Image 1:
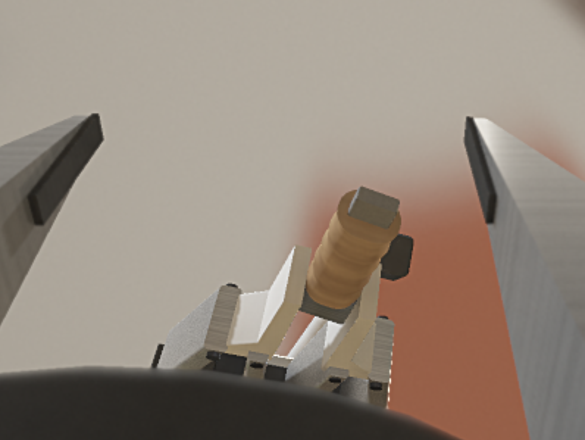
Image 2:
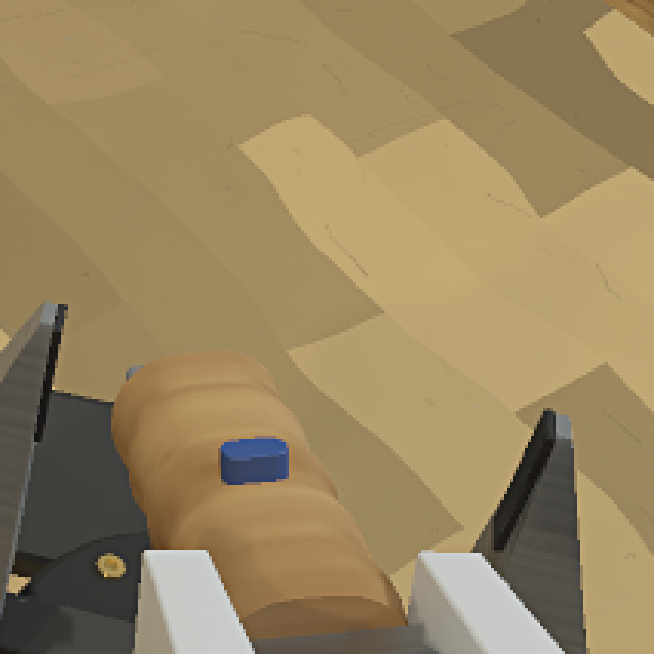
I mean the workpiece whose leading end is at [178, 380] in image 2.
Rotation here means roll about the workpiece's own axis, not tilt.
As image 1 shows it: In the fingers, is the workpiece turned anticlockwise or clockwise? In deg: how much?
Clockwise, 7°
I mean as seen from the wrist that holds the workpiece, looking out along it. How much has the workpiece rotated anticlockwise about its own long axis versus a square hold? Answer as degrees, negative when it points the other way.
+7
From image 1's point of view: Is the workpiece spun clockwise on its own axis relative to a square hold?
Yes
